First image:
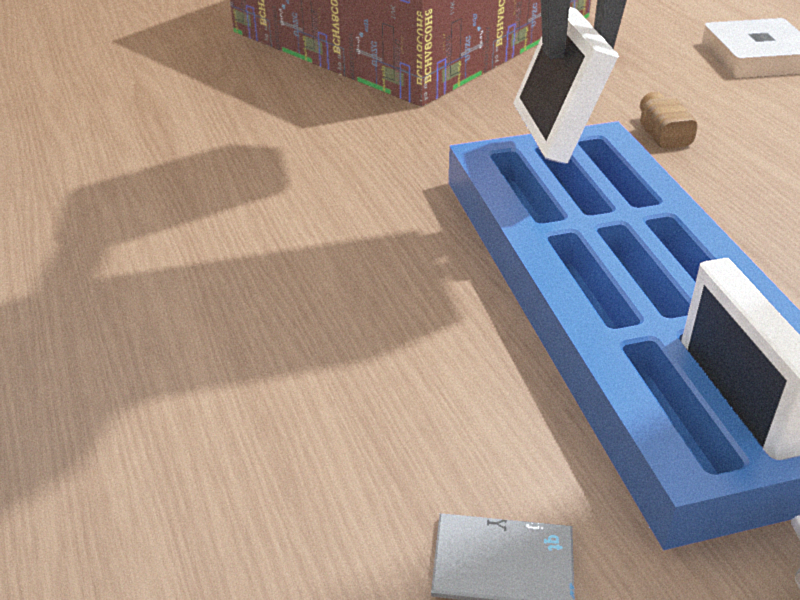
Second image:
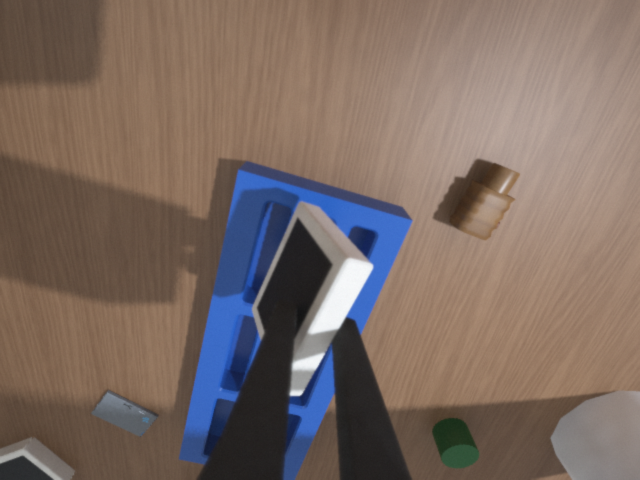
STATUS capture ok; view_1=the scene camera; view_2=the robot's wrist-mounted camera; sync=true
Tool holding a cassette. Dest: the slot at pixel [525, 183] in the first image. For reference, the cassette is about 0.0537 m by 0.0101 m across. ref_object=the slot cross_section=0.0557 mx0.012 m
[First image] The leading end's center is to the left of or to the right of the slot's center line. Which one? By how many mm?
right, 3.1 mm

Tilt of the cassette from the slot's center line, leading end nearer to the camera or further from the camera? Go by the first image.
nearer

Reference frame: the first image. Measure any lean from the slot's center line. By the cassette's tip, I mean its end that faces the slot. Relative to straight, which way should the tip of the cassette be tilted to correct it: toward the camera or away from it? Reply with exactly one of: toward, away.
away

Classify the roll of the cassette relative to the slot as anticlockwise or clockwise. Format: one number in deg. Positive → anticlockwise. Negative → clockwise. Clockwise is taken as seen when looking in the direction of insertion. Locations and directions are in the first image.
-8

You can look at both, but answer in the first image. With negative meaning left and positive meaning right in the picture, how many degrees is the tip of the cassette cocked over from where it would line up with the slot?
-18°

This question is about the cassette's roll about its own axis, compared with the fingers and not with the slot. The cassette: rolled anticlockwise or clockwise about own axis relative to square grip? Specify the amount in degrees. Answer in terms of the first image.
clockwise, 7°

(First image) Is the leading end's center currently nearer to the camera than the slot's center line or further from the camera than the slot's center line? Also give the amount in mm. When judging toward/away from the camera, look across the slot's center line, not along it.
further, 12.9 mm

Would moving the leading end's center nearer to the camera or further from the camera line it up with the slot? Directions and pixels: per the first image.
nearer

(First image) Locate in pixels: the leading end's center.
(538, 132)

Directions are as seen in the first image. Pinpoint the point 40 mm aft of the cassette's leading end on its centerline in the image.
(580, 39)

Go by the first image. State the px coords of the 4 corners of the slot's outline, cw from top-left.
(489, 152), (515, 148), (567, 218), (537, 222)

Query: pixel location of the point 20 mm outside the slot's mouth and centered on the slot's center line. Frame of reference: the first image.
(529, 139)

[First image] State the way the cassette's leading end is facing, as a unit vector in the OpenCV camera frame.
[-0.32, 0.80, 0.50]

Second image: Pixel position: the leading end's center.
(284, 260)

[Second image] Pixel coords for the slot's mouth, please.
(265, 259)

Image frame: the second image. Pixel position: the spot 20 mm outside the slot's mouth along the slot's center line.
(258, 281)

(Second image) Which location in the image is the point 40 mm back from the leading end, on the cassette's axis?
(317, 324)

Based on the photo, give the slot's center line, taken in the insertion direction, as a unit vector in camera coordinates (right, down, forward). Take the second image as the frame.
[0.02, -0.41, 0.91]

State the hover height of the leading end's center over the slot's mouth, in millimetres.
16.3 mm

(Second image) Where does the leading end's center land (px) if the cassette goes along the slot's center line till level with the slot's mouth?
(287, 244)

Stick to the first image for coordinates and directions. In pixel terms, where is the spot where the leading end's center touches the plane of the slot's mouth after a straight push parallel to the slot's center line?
(534, 167)

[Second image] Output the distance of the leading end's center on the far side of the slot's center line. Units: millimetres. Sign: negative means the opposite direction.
-10.2

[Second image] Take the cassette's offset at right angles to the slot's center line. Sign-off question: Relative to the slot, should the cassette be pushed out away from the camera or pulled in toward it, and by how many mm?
Out away from the camera, 10.2 mm
